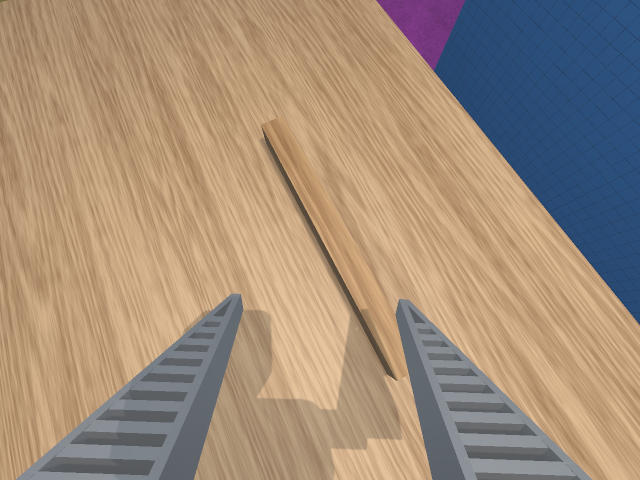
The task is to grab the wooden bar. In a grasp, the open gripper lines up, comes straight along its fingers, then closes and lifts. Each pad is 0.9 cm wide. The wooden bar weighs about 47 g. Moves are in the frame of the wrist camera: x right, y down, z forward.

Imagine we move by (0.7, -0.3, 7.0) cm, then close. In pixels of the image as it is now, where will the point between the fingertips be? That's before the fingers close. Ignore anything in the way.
(329, 275)

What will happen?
A finger hits the wooden bar on the way in.

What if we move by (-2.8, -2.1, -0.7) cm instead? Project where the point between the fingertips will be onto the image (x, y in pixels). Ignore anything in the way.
(247, 254)

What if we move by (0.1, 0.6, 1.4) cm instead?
(322, 309)
